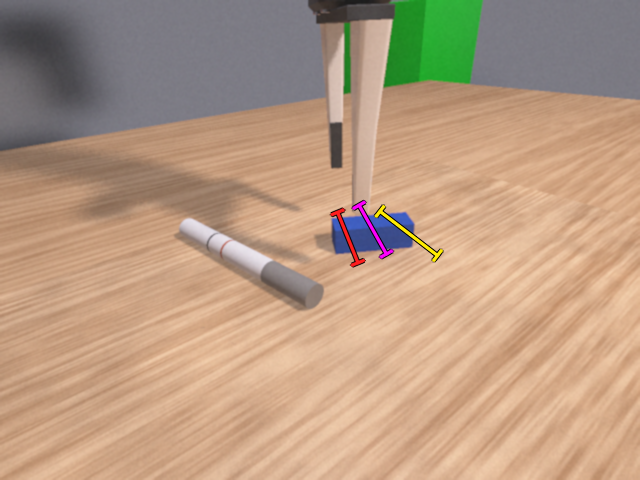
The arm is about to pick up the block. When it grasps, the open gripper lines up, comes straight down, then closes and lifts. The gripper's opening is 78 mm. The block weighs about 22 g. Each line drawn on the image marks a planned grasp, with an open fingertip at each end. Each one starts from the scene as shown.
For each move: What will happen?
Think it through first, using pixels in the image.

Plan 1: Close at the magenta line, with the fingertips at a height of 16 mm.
Open fingertips: [359, 205] and [386, 254]
Way in: clear.
The fingers overlap it by 3 mm from their tips.
Width at the pads: 20 mm
Once gripped, the pads press on it head-on.
Weight: about 22 g
Center of mass: [371, 232], 1 mm horizontally from the middle of where it's gripped
The pads can hold that.
Answer: It's held firmly, and lifts cleanly.

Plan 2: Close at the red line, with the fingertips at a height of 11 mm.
Open fingertips: [337, 212] and [357, 262]
Way in: clear.
The fingers overlap it by 8 mm from their tips.
Width at the pads: 20 mm
Once gripped, the pads press on it head-on.
Weight: about 22 g
Center of mass: [371, 232], 20 mm horizontally from the middle of where it's gripped
The pads can hold that.
Answer: It's held firmly, and lifts cleanly.
